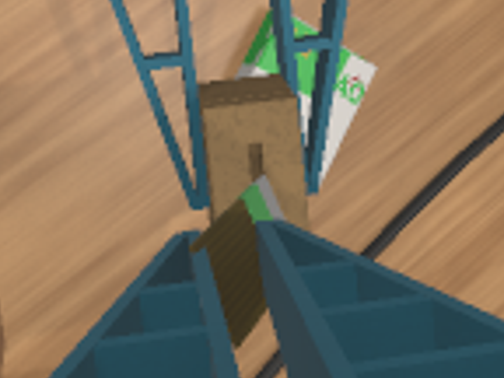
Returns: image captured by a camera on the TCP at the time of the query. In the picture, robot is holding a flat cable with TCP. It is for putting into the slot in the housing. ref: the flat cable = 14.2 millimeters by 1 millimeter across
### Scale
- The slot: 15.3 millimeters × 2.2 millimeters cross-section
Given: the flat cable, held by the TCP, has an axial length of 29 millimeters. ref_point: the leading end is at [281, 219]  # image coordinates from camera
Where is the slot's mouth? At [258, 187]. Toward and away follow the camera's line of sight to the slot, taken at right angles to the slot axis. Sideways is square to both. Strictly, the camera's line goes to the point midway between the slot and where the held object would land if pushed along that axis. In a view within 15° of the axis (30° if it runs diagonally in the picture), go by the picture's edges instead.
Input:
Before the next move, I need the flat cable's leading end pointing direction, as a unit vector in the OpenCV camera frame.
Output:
[0.31, -0.19, 0.93]

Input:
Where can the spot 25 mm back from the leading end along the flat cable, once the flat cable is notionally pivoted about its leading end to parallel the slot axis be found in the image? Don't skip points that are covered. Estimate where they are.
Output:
[308, 278]

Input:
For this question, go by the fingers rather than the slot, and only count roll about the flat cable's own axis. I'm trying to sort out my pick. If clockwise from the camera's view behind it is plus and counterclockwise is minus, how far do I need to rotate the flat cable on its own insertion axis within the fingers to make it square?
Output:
19°

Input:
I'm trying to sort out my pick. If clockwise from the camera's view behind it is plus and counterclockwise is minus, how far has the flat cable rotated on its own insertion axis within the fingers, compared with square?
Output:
-19°

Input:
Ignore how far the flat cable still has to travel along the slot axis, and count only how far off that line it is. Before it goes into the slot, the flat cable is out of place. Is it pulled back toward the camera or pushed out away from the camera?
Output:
Pulled back

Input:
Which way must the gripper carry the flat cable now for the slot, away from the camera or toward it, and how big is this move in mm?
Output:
Away from the camera, 3.1 mm.

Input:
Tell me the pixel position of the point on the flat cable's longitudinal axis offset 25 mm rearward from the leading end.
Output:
[224, 284]

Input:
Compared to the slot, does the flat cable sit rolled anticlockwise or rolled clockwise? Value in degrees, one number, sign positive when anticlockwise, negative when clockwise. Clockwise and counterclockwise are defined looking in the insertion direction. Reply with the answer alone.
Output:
19

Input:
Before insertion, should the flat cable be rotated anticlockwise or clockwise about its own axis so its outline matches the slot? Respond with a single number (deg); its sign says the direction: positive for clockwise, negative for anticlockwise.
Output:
19

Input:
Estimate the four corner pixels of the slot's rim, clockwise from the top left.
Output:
[248, 144], [260, 143], [269, 228], [257, 230]

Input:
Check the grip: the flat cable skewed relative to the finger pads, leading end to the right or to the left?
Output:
right

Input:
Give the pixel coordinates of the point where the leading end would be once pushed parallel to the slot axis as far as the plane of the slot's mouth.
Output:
[258, 167]

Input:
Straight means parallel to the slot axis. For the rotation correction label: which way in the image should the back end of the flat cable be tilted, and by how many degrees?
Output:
Right, 24°

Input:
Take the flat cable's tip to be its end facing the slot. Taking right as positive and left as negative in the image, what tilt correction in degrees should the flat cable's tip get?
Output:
-24°

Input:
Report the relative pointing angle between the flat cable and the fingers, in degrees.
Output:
25°

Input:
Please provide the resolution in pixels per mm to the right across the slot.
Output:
5.8

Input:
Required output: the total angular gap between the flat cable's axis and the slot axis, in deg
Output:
25°
